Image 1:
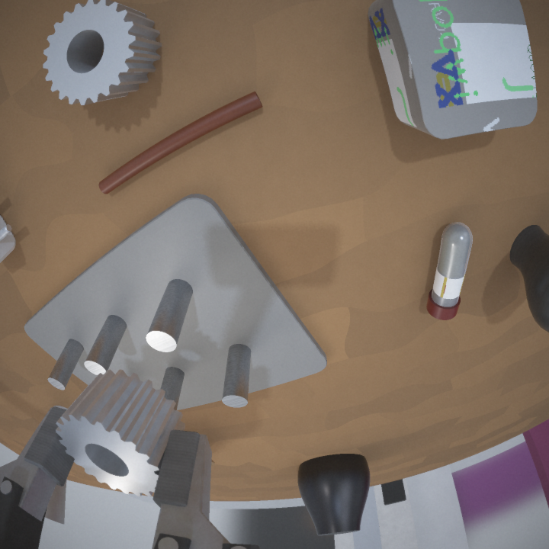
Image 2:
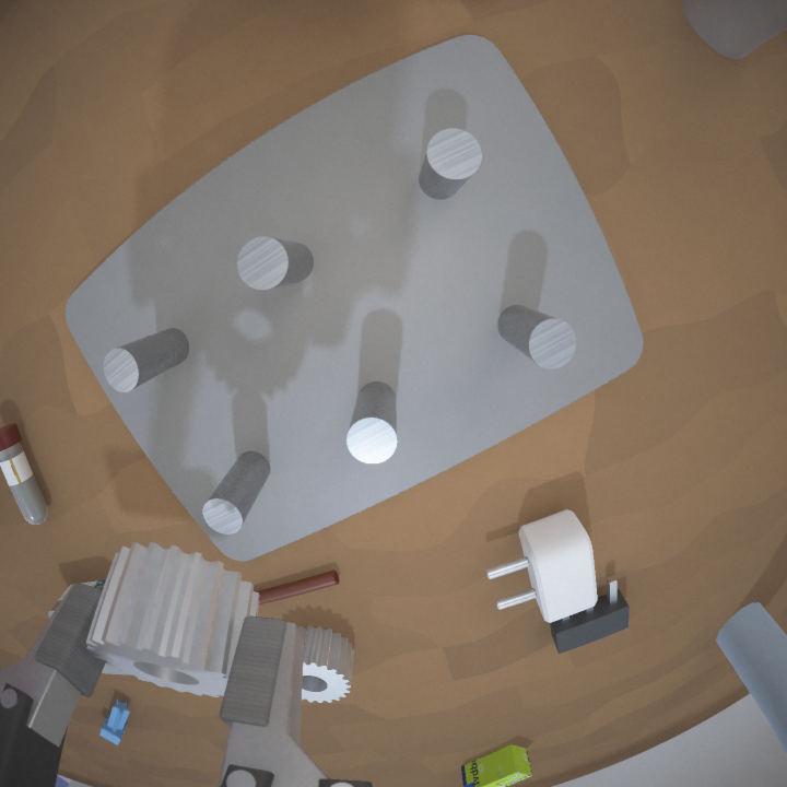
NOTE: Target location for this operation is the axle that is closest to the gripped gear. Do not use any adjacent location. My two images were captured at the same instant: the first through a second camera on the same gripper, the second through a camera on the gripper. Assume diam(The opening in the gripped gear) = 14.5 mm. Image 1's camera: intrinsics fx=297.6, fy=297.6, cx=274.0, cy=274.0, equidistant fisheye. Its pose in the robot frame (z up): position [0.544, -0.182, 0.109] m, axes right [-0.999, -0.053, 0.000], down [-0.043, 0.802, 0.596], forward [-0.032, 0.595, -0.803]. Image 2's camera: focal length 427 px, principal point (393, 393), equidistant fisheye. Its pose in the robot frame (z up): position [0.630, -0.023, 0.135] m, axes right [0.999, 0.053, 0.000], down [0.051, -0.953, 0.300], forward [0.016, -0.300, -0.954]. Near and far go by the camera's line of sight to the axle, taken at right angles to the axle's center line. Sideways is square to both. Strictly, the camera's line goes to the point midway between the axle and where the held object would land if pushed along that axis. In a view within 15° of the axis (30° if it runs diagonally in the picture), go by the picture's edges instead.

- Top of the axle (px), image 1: (161, 342)
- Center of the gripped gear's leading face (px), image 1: (135, 412)
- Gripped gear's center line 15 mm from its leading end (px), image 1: (116, 443)
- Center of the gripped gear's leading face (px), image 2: (185, 584)
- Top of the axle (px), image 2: (222, 517)
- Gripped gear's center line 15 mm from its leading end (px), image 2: (172, 643)
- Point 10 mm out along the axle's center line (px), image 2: (210, 536)
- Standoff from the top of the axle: 31.2 mm
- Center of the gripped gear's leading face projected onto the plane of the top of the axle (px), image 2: (227, 513)
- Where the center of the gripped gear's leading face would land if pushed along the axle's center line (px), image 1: (157, 343)

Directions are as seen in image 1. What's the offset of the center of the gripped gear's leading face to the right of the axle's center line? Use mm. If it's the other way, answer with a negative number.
-1.1

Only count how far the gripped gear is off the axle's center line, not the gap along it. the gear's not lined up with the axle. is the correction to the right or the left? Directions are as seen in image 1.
to the right

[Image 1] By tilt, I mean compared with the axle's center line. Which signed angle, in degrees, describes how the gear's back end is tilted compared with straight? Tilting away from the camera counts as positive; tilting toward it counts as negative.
-16°

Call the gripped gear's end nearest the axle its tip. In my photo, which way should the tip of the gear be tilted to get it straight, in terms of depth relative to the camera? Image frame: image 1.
Toward the camera

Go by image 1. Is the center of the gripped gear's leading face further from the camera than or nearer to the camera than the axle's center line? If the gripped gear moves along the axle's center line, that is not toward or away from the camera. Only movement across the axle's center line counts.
Further

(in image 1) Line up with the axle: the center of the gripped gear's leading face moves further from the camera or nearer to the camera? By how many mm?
Nearer, 2.0 mm

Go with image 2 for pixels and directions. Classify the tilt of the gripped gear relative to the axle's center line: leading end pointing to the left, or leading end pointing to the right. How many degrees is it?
Left, 14°
